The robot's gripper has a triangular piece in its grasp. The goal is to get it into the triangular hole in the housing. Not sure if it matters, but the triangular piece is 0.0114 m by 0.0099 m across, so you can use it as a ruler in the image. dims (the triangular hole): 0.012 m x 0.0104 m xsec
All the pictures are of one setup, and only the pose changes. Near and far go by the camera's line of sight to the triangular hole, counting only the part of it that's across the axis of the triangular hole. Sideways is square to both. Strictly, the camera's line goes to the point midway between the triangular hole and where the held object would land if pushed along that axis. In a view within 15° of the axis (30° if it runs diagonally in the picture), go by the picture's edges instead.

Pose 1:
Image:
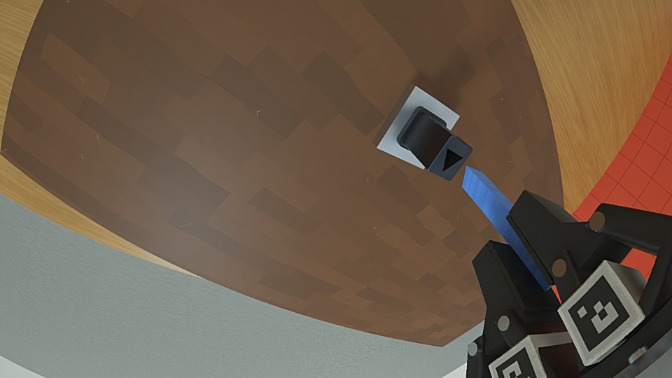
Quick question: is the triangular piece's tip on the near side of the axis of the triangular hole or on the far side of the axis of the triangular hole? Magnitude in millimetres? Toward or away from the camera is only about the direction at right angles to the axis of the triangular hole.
5 mm to the far side
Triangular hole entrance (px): (451,160)

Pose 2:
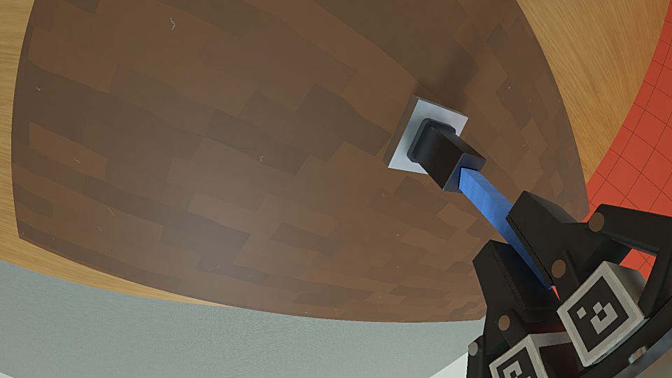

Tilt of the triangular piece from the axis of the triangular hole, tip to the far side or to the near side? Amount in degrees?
0°

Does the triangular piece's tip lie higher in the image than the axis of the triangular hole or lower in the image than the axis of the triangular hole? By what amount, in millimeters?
0 mm

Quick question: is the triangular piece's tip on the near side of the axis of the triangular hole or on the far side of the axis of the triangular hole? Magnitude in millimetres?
0 mm
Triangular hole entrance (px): (465,175)

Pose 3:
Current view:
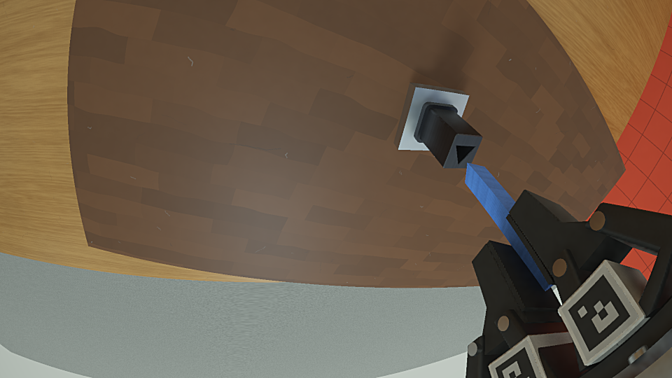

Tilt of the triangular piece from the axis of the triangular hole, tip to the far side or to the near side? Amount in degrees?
0°

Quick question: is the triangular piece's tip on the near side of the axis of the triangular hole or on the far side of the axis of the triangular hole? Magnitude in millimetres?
4 mm to the near side
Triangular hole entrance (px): (463,152)

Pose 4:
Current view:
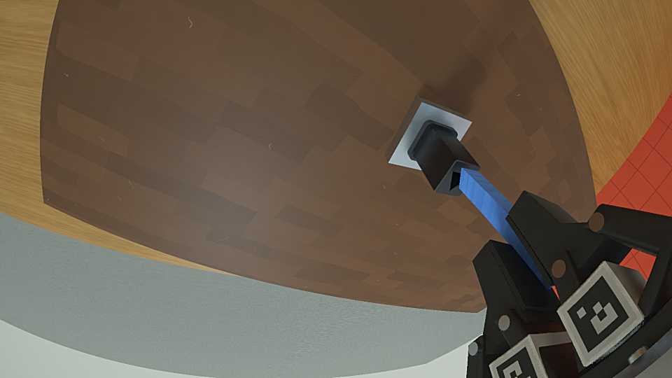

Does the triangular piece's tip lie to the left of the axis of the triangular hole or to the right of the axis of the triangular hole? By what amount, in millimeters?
4 mm right

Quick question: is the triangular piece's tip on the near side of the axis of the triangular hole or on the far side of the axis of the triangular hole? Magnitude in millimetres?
4 mm to the near side
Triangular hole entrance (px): (458,180)

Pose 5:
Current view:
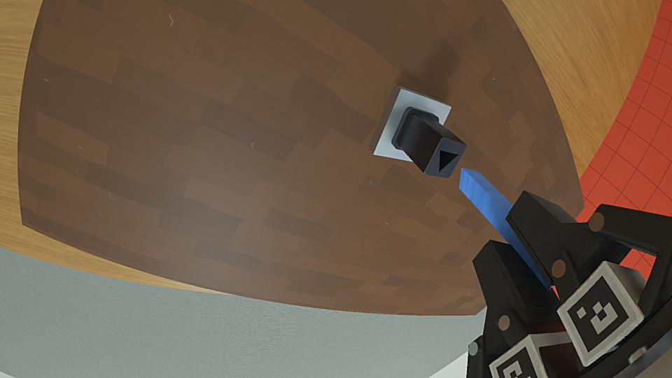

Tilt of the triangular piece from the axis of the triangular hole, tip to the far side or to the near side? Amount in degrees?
0°

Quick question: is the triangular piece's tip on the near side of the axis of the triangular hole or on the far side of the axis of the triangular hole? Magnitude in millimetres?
3 mm to the far side
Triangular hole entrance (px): (446,159)

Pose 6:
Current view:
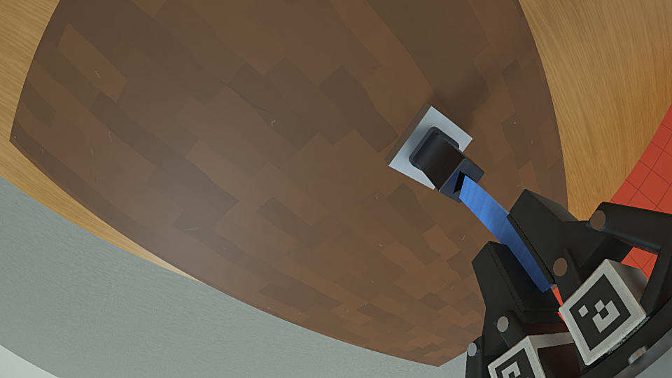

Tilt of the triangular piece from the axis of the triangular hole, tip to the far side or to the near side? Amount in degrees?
2° to the far side

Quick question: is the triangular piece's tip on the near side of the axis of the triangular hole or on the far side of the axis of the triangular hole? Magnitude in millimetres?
2 mm to the far side
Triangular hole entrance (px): (463,182)

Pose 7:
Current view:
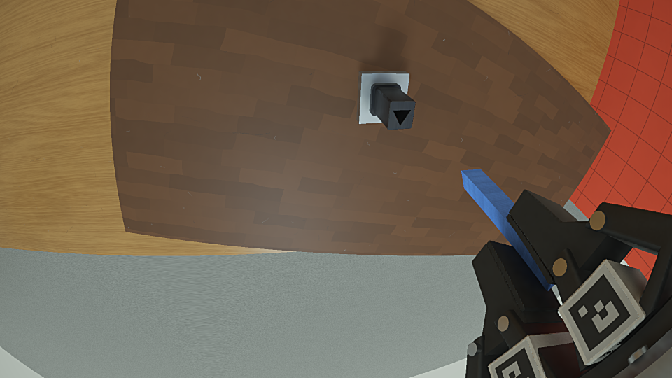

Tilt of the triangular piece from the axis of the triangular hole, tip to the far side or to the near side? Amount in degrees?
1° to the near side

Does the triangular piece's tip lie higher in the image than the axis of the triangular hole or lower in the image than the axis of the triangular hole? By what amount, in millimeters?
3 mm higher

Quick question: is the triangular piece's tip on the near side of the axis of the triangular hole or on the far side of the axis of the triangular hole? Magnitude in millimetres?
0 mm
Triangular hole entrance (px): (401,115)

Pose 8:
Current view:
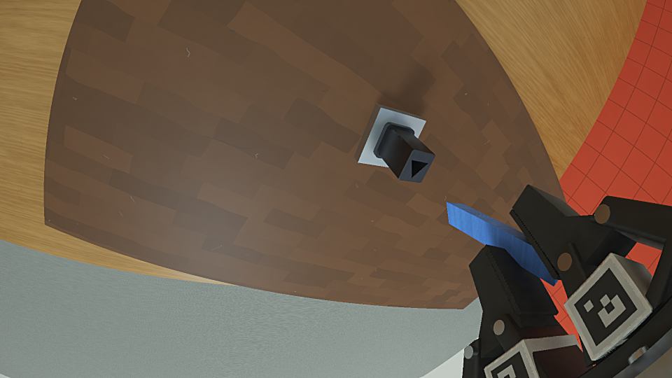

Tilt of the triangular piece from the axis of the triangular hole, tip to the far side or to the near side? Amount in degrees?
13° to the far side

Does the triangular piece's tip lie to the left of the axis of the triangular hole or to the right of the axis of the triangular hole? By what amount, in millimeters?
1 mm left

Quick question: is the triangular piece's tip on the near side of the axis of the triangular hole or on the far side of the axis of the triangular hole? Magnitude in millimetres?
2 mm to the near side
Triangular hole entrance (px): (417,167)
